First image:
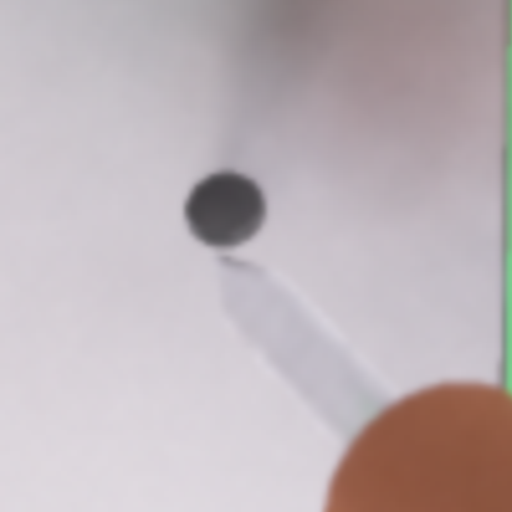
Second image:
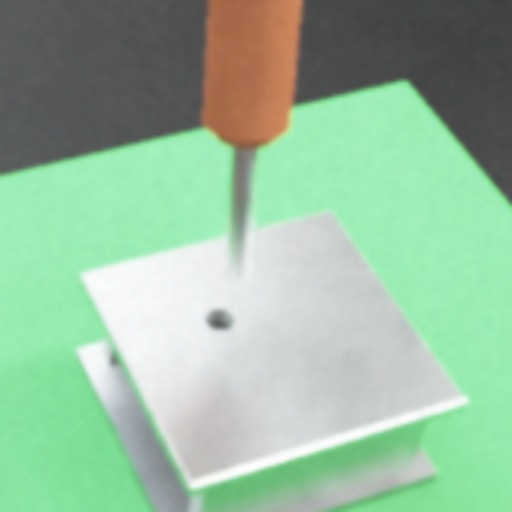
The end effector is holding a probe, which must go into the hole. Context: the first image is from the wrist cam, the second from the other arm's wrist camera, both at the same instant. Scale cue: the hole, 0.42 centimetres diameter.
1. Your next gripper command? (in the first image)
Tilt the probe's back end 17 deg left and 8 deg toward the camera, pivoting on its tip. Shift the probe 1 mm right and 1 mm toward the camera. Then push it straight in.

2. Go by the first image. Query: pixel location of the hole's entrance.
(225, 210)

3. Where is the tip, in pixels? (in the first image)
(216, 258)

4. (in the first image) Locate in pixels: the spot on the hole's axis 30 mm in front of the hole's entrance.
(264, 429)

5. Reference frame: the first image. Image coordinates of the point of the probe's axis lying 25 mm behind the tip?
(415, 470)

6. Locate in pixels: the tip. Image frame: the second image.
(234, 305)

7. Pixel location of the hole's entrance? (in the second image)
(219, 319)

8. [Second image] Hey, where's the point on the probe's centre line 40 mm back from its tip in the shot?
(252, 31)

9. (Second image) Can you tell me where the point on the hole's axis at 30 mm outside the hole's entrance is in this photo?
(245, 164)

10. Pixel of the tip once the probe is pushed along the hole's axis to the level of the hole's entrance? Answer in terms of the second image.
(231, 320)

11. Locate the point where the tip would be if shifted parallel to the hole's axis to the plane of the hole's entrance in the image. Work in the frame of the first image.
(212, 238)
